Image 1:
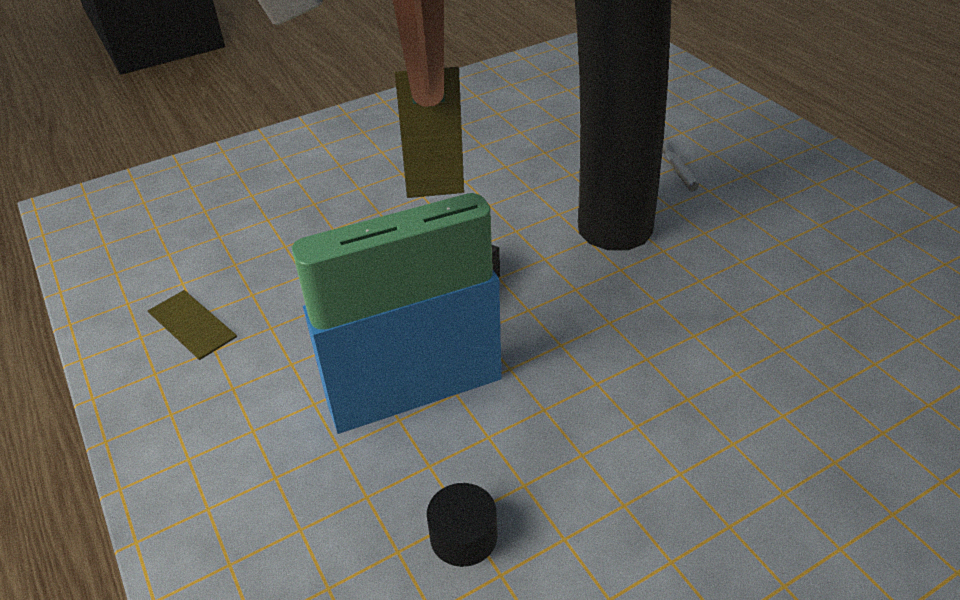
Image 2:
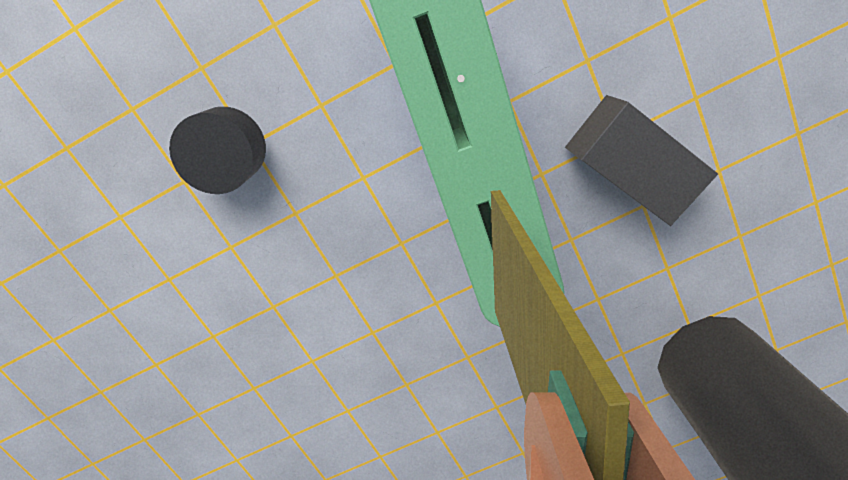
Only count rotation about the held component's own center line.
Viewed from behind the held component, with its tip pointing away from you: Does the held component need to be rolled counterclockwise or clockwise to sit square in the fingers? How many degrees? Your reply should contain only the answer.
clockwise, 4°
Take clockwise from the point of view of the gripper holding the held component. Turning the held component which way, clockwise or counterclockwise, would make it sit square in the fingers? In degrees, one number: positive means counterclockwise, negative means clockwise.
-4
